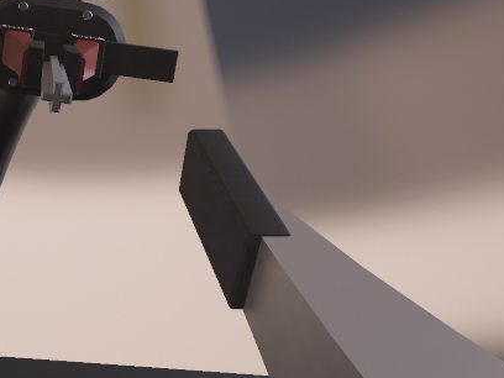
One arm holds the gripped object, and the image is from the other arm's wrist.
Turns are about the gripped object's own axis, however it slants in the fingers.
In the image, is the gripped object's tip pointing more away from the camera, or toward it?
Toward
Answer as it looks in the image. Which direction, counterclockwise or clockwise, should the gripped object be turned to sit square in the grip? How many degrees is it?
0.0°
